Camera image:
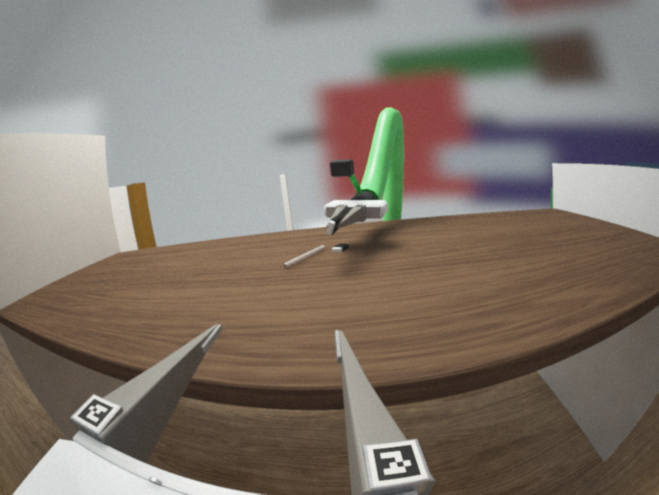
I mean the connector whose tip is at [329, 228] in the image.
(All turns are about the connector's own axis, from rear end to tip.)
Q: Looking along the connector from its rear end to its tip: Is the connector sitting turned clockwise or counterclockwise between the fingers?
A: counterclockwise
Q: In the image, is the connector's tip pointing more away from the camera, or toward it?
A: toward
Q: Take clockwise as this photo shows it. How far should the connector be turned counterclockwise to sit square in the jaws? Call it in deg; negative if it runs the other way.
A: 20
